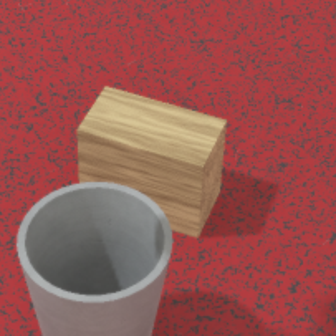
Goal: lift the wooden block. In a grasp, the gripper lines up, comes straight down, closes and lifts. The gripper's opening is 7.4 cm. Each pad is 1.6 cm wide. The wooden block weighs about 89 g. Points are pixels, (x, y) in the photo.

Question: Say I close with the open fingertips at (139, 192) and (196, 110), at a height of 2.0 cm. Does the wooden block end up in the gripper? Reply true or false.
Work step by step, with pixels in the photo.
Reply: Way in: a finger hits the wooden block at (152, 151).
Answer: false
